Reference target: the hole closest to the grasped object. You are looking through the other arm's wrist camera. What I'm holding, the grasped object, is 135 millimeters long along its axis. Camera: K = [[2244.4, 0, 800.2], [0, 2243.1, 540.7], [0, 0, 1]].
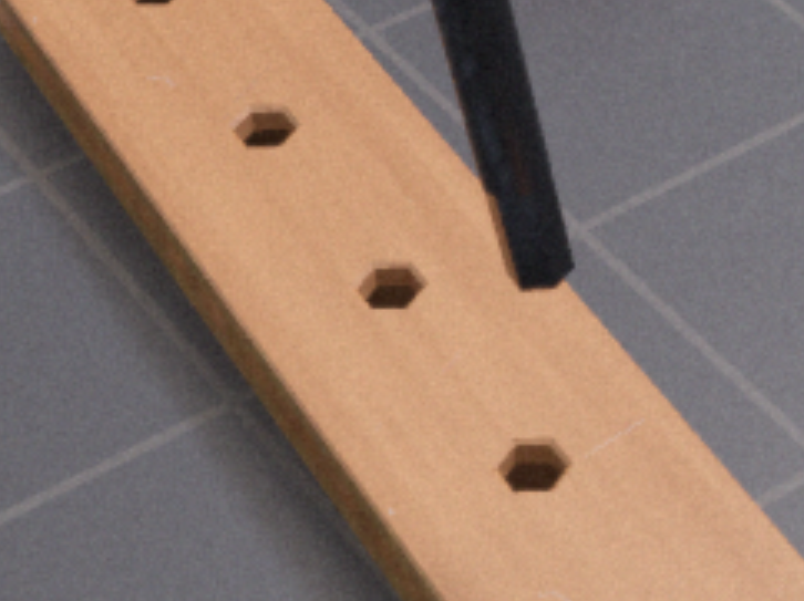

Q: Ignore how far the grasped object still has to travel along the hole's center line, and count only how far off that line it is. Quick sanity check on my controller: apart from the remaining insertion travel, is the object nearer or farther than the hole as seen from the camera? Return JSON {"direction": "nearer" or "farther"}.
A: {"direction": "nearer"}

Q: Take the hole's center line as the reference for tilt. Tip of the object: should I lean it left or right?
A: Left.

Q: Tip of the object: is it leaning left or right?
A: Right.

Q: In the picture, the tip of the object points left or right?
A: right

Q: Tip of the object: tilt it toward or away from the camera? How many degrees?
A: Away, 7°

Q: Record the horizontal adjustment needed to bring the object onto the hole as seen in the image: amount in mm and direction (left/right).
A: 2 mm left
